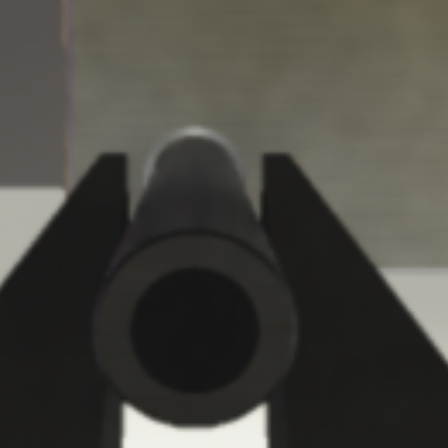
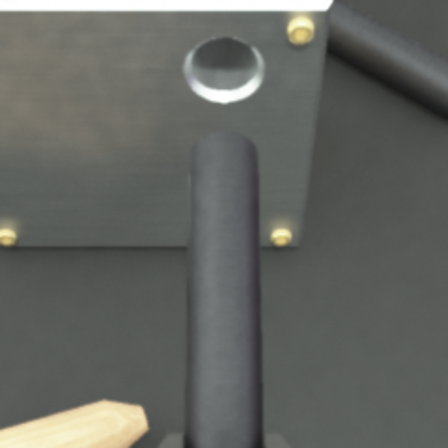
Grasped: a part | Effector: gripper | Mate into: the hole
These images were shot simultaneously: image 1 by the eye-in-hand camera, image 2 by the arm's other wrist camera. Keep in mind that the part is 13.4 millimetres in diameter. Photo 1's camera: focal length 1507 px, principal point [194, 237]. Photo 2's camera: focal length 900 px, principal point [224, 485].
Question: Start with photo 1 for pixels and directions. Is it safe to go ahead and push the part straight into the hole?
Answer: Yes. It's lined up and straight, so slide it straight in.
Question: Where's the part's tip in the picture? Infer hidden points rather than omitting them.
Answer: [194, 189]
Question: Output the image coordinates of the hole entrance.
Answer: [194, 178]
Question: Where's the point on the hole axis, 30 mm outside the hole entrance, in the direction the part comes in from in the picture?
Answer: [194, 193]
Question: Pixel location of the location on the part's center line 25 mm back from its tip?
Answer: [194, 204]
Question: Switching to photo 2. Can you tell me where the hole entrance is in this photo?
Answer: [224, 70]
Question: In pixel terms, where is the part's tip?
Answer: [223, 156]
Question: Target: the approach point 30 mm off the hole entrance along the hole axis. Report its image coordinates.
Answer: [224, 190]
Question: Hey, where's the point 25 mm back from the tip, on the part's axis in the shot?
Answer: [223, 264]
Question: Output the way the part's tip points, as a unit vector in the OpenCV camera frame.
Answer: [0.00, -0.93, 0.37]
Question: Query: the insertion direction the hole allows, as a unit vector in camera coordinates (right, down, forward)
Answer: [0.00, -0.93, 0.37]
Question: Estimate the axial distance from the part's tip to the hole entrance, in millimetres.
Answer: 22 mm
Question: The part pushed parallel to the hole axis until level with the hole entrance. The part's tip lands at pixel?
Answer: [223, 70]
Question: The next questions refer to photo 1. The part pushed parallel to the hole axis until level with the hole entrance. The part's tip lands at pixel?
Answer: [194, 178]
